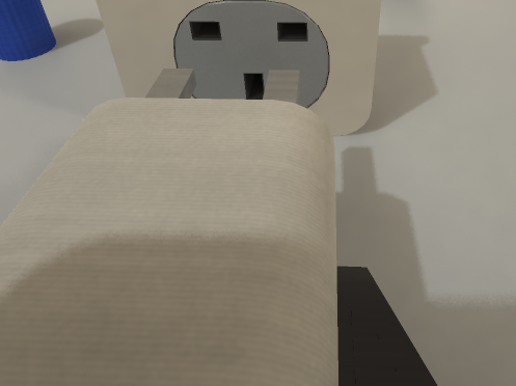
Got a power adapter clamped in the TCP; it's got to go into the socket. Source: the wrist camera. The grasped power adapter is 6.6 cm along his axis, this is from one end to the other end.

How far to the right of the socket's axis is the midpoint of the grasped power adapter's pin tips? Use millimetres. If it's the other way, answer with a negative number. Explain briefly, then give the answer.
Tip at [237, 112], socket at [252, 64]
Gap along the axis ≈ 21.3 mm
Pushed straight in, it lands at [252, 63]
Its miss has a component of 0.1 px left
Scale that way ≈ 3.82 px/mm
Offset = 0.1 / 3.82 = 0.0 mm
Answer: 0.0
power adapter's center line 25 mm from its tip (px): [211, 198]
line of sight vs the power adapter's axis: 39°
